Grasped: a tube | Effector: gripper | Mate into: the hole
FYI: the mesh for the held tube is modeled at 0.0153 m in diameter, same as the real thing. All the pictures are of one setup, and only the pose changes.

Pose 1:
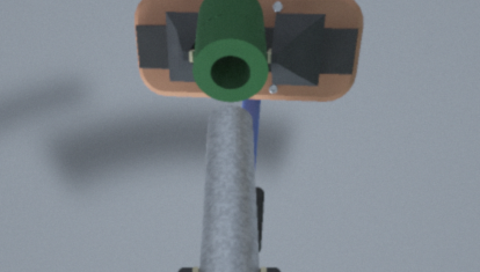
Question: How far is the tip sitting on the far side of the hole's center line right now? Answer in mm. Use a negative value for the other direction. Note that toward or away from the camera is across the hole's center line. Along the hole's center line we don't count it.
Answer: 0
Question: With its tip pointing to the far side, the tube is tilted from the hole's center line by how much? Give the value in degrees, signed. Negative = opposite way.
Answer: 0
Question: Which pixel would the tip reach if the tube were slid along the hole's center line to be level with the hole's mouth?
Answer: x=230, y=73

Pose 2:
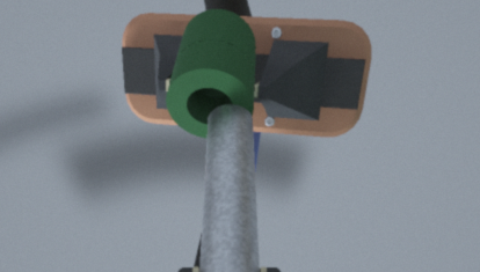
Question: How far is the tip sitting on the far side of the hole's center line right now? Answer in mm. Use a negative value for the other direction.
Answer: +4
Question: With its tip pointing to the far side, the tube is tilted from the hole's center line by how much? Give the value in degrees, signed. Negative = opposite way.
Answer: -3
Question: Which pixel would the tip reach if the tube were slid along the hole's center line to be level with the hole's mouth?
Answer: x=230, y=120

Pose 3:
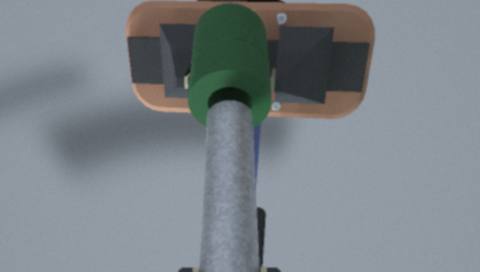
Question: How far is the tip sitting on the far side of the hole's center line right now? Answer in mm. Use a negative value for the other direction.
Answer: 0
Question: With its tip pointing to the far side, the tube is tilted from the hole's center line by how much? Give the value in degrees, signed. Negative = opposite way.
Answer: 0
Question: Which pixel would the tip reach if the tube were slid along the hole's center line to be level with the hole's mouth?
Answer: x=230, y=104

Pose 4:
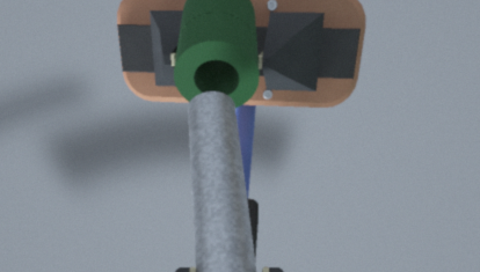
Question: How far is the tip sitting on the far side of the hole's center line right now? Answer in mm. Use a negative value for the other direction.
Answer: +2
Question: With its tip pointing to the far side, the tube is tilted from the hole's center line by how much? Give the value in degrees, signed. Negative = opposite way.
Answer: -7
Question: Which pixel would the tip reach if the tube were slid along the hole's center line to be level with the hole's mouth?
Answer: x=212, y=83

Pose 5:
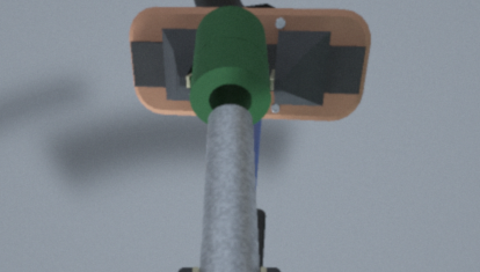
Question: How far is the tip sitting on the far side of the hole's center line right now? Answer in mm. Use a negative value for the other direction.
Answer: 0
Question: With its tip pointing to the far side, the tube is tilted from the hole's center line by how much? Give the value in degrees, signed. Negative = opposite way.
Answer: 0
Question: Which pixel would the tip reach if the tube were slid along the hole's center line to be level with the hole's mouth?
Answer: x=230, y=101

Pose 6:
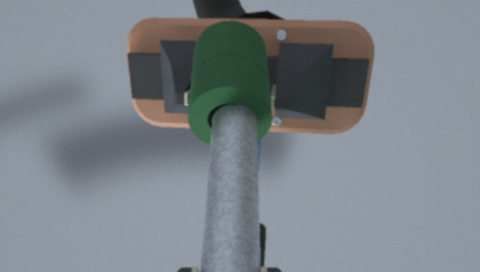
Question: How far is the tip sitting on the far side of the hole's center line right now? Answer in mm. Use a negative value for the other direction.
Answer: -1
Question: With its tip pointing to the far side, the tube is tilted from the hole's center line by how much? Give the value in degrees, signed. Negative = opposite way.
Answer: 0
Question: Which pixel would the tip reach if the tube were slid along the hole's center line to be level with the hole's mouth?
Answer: x=234, y=119

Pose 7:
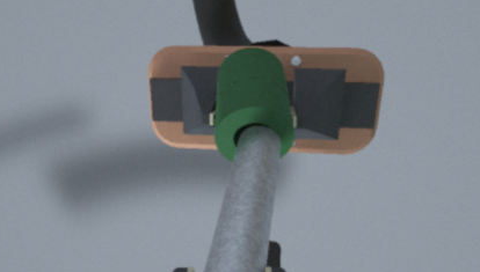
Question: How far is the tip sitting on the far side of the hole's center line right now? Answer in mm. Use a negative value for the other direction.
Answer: +1
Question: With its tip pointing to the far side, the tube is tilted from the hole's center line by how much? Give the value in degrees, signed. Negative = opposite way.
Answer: +7
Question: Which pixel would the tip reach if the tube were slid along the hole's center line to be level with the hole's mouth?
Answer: x=259, y=139

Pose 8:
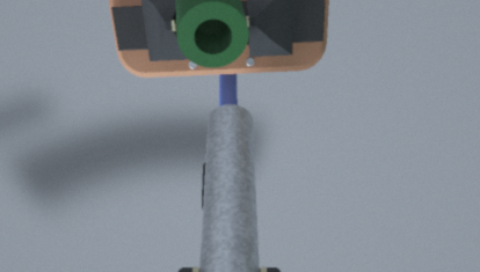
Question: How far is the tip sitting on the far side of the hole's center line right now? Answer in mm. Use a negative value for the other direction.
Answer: +4
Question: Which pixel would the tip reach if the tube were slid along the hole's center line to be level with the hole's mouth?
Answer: x=218, y=44
